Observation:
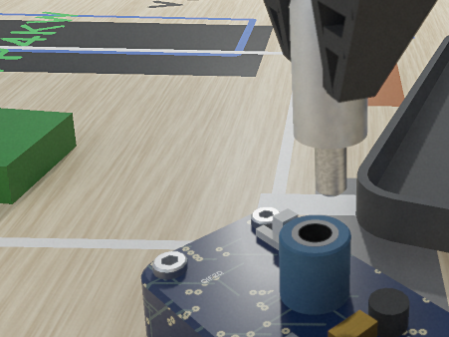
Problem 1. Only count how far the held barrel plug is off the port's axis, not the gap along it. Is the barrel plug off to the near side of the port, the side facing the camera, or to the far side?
far
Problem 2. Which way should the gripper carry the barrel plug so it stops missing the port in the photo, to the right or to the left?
It should carry it to the left.
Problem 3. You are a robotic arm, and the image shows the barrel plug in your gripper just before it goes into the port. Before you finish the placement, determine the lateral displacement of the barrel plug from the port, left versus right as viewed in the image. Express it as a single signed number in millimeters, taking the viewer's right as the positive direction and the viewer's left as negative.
+2.7 mm
